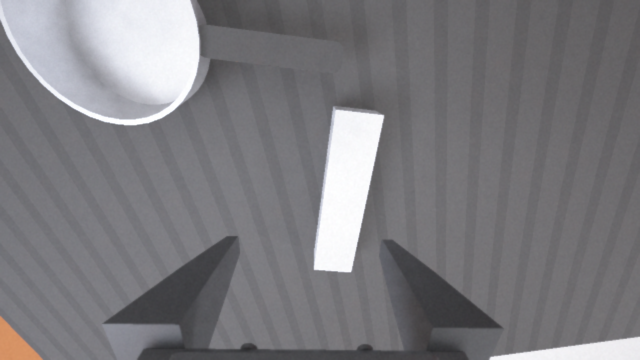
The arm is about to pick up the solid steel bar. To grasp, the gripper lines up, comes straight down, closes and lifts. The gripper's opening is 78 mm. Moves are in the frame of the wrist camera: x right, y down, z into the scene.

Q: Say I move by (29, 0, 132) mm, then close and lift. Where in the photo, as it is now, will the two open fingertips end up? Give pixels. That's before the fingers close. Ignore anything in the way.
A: (305, 212) and (377, 214)

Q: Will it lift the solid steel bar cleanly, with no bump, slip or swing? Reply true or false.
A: false

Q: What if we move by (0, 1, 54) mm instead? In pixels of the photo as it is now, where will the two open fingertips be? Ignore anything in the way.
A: (262, 227) and (363, 230)

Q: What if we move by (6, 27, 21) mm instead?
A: (259, 277) and (381, 279)

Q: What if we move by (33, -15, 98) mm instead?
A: (307, 201) and (389, 203)

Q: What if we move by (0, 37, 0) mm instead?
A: (239, 310) and (380, 312)

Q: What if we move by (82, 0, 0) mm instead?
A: (388, 244) and (526, 247)

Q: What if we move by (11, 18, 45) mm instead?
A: (274, 252) and (379, 254)

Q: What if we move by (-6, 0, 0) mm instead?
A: (228, 244) and (369, 247)
